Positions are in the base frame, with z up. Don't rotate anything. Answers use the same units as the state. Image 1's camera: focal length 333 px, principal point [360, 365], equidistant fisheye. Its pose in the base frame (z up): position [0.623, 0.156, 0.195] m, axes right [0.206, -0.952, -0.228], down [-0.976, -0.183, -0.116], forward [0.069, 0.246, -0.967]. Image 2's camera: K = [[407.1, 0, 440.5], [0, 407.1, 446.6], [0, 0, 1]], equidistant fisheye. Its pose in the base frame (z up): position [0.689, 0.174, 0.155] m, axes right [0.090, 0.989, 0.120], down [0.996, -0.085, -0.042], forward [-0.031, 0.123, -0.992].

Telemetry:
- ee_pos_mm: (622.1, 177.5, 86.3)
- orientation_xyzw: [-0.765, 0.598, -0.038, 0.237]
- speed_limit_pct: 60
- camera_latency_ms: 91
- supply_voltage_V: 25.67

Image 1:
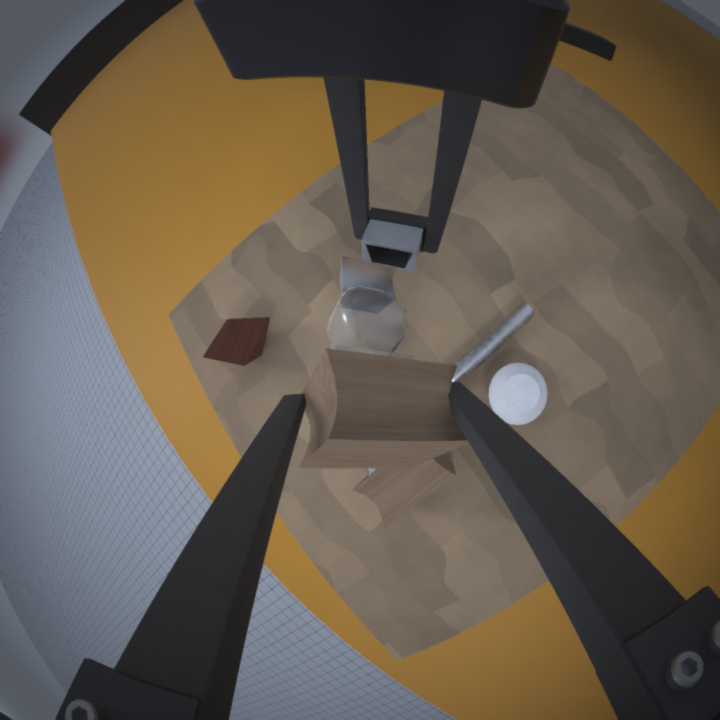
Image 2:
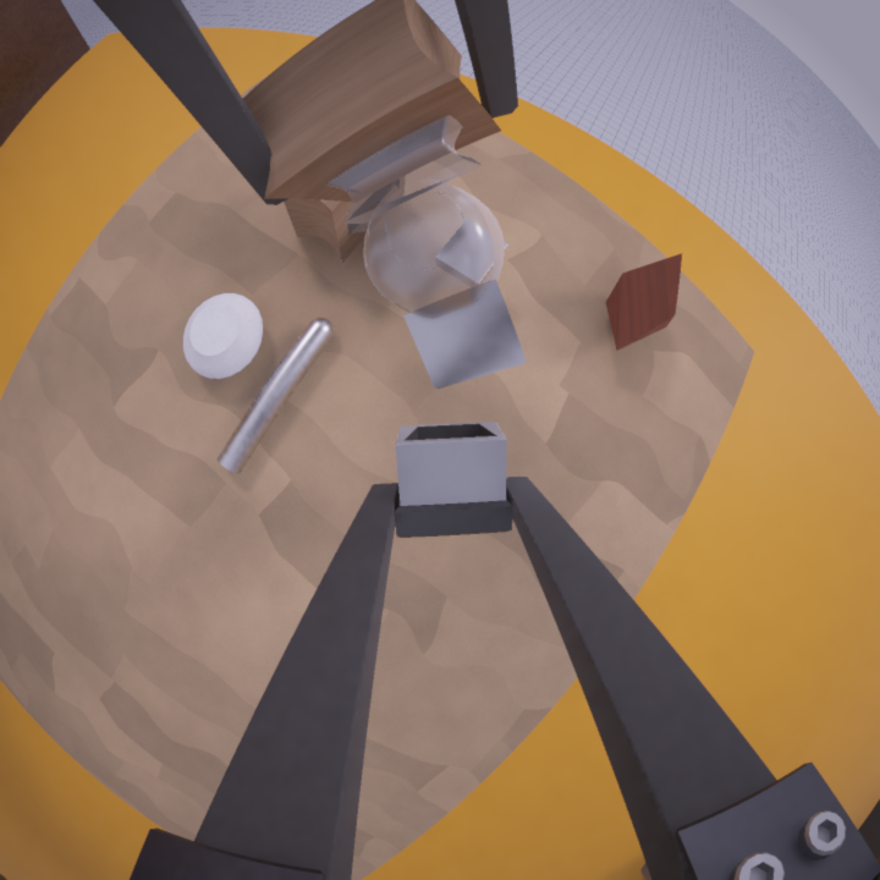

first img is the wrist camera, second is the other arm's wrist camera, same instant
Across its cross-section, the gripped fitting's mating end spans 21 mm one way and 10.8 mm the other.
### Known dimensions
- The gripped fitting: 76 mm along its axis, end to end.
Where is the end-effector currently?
(622.1, 177.5, 86.3)
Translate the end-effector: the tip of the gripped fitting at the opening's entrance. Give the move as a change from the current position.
(12.2, -7.4, -11.4)
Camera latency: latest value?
91 ms
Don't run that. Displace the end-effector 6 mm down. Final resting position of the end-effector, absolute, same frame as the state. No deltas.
(622.1, 177.5, 80.3)
